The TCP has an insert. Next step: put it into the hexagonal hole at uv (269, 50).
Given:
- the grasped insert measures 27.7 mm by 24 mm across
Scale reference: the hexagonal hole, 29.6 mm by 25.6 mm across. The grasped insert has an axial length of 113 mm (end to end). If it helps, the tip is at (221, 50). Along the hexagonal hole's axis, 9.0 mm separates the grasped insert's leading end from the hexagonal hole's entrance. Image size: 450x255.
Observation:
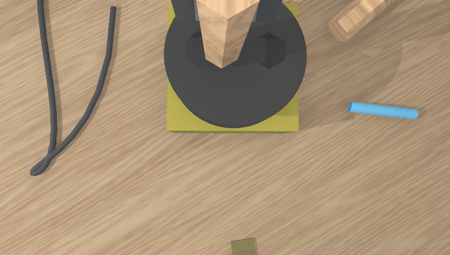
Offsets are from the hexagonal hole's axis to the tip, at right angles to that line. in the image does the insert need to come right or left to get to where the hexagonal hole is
right

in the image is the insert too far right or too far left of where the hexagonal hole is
too far left

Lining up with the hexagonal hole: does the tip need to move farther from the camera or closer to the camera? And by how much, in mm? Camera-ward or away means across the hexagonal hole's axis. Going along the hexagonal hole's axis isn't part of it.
14.7 mm farther

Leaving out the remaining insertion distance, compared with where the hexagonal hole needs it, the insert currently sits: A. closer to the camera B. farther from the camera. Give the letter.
A

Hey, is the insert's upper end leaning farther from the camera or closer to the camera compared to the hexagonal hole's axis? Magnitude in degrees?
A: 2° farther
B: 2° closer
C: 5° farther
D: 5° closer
D

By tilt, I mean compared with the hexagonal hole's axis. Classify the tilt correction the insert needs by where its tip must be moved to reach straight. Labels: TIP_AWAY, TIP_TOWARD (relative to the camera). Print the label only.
TIP_TOWARD

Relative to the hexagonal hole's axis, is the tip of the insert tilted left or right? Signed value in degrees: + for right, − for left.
-2

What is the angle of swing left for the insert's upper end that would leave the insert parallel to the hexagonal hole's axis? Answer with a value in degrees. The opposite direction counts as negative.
+2
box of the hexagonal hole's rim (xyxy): [252, 32, 285, 67]
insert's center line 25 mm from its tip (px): (222, 41)
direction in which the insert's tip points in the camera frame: [-0.03, -0.03, 1.00]
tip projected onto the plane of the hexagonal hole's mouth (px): (221, 53)
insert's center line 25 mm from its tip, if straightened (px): (222, 38)
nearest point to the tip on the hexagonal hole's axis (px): (271, 46)
